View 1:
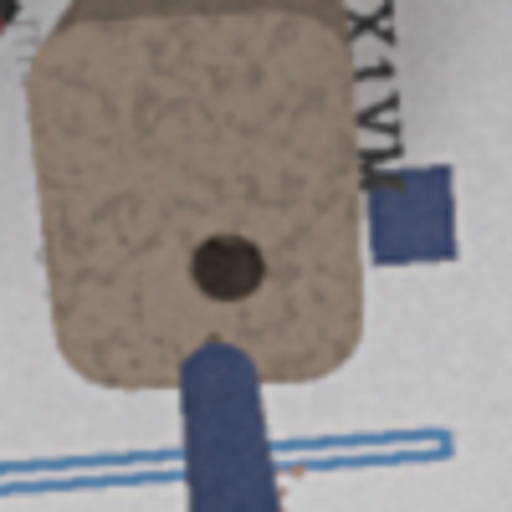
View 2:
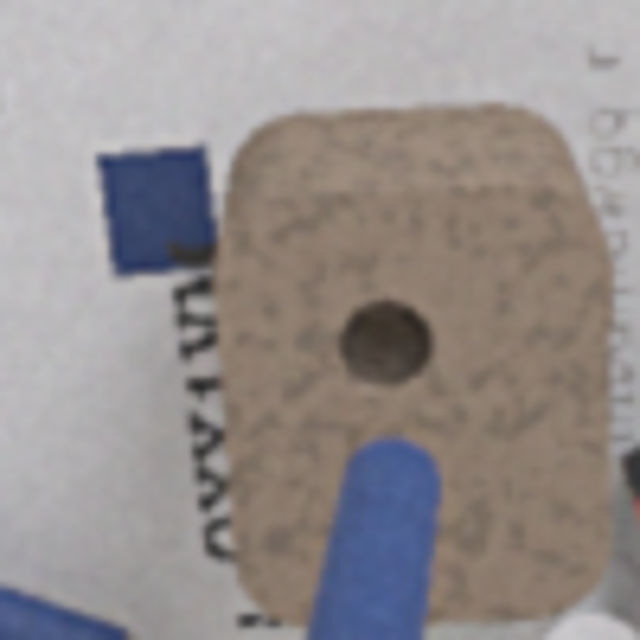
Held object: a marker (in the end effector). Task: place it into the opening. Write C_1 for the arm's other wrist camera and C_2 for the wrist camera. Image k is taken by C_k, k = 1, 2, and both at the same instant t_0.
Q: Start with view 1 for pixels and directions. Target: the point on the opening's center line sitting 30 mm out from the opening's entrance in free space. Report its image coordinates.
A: (218, 343)
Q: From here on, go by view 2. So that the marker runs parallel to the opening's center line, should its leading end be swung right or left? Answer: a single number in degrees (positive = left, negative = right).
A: 6
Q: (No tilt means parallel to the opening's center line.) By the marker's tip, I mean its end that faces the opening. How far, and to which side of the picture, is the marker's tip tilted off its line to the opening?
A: 6° to the right
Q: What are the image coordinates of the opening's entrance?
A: (385, 346)
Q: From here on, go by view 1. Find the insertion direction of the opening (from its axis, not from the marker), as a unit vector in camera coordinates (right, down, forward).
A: [0.00, -0.36, 0.93]
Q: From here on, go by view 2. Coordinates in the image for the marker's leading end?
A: (400, 433)
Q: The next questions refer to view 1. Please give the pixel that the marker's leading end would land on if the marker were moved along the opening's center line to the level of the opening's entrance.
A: (222, 267)
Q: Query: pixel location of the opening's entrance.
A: (227, 268)
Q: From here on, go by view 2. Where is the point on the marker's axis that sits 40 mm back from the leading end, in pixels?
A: (373, 590)
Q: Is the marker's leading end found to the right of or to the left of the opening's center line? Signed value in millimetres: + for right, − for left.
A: 0.9
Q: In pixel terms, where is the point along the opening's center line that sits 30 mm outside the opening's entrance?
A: (393, 440)
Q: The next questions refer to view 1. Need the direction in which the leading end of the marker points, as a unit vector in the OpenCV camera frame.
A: [-0.11, -0.37, 0.92]
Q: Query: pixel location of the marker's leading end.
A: (212, 335)
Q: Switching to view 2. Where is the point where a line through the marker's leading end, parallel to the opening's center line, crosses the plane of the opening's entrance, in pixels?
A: (393, 347)
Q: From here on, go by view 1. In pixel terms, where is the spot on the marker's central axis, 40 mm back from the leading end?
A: (229, 468)
